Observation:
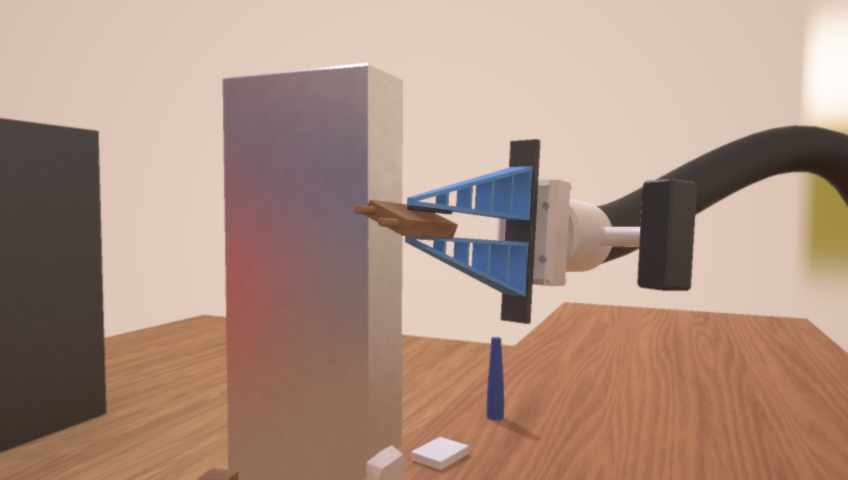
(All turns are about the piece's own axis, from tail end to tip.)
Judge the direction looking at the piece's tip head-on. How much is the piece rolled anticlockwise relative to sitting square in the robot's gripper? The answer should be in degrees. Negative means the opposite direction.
-20

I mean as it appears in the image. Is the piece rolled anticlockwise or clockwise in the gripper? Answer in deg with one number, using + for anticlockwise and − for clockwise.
-20

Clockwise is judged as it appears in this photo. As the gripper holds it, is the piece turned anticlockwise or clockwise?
clockwise
